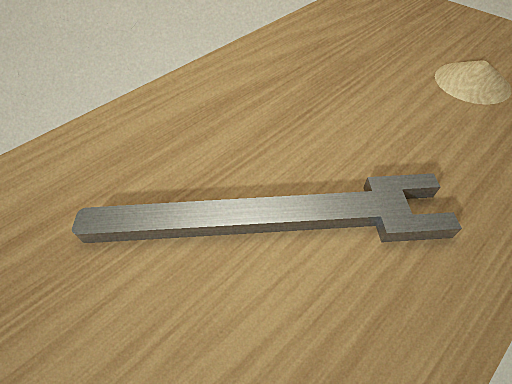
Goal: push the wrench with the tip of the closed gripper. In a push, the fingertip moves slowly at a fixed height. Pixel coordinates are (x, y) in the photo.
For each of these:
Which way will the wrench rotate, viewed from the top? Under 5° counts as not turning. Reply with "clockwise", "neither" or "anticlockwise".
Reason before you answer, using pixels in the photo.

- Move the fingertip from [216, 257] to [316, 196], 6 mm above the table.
Center of mass: [279, 213]
Looking along the push, its line passes 3 mm right of the center of mass.
That leaves almost no lever to turn it.
Answer: neither
